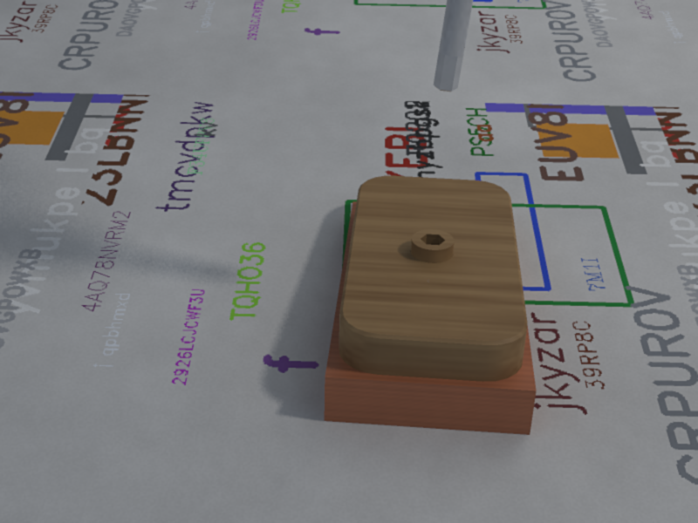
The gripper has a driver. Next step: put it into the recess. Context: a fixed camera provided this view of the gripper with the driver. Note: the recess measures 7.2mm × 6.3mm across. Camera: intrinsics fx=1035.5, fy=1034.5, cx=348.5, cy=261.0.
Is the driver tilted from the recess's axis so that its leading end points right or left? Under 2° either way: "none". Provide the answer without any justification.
Left
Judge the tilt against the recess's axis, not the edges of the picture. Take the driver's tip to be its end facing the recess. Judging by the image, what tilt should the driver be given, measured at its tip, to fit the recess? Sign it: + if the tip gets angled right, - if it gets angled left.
5°
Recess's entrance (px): (432, 239)
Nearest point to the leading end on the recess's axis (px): (444, 88)
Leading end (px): (445, 87)
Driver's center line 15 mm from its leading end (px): (454, 33)
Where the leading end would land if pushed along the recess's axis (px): (433, 238)
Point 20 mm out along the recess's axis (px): (437, 176)
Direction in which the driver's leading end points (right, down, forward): [-0.11, 0.85, 0.52]
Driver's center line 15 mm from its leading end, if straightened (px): (449, 32)
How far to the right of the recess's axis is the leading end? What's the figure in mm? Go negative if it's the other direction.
0.3
